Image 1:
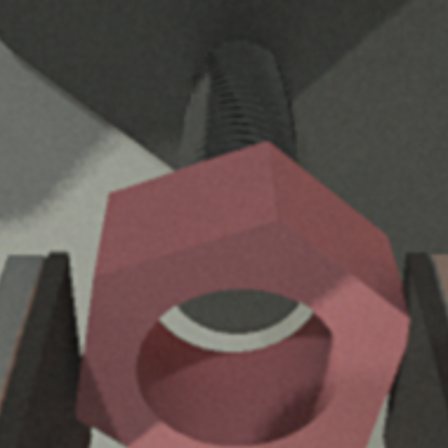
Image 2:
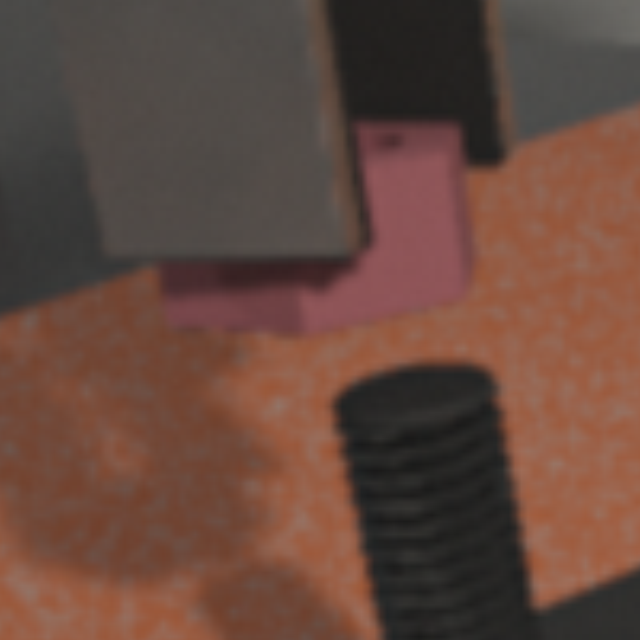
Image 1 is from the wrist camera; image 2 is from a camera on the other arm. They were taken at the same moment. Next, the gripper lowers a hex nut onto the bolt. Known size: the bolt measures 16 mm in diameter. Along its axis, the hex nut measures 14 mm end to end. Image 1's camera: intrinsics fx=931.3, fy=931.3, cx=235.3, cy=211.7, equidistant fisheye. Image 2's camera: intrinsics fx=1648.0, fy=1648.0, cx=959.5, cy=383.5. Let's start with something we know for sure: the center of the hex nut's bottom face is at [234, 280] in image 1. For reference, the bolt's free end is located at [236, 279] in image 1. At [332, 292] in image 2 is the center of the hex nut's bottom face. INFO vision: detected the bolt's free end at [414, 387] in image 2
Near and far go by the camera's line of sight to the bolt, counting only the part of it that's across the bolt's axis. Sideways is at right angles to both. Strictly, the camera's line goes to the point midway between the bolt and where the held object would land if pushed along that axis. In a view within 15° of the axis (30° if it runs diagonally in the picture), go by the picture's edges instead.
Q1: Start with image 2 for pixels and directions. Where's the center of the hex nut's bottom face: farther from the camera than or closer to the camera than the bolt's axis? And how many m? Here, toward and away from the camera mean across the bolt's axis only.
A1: Farther, 0.0029 m

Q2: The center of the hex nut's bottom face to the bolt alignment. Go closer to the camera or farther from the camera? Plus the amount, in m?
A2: Closer, 0.0029 m

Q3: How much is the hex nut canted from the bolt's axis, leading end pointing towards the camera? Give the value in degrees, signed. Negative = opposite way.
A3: 2

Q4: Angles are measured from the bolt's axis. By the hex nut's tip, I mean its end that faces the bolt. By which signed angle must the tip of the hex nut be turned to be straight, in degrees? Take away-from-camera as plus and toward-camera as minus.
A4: +2°

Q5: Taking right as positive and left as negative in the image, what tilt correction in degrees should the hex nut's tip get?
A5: 2°
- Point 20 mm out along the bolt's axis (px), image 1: [234, 403]
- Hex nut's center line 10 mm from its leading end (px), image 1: [237, 346]
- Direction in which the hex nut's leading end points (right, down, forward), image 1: [-0.03, -0.50, 0.87]
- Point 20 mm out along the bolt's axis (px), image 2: [375, 184]
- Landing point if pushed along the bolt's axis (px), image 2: [352, 388]
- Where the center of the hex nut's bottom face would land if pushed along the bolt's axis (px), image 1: [235, 228]

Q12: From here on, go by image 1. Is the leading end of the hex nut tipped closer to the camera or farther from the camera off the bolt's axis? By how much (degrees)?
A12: Closer, 1°

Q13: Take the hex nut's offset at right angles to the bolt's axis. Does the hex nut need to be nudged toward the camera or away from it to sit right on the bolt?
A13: Away from it

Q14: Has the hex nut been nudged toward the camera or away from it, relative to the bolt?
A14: Toward it
